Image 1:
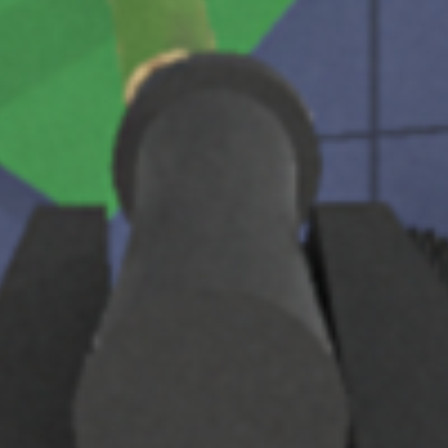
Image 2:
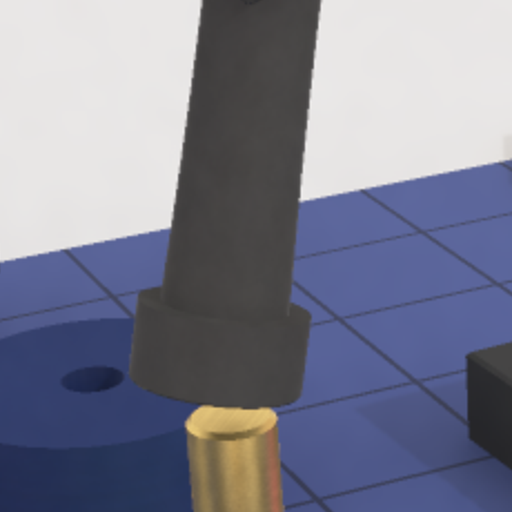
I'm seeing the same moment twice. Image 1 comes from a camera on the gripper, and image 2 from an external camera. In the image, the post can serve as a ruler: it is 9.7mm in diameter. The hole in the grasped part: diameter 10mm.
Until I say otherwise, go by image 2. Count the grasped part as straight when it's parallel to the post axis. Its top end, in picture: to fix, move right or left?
left
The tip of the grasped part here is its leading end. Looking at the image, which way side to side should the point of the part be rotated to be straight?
Right
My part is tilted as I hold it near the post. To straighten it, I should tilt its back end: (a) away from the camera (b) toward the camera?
b
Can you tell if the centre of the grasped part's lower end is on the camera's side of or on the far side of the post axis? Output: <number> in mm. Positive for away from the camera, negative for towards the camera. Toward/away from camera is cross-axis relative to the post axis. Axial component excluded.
-3.7
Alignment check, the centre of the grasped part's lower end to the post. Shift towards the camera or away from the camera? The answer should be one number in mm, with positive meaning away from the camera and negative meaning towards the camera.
+3.7
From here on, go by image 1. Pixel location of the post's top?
[177, 103]
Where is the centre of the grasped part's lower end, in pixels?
[216, 149]
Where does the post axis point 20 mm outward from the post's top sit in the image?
[196, 197]
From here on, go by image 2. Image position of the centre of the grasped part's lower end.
[215, 386]
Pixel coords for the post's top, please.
[230, 415]
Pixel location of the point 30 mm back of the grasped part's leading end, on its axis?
[249, 97]
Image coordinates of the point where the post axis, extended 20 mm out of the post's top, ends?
[216, 238]
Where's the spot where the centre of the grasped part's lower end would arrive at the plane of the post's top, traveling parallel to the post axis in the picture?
[218, 431]
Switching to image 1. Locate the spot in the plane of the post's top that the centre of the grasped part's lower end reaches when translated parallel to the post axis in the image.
[210, 126]
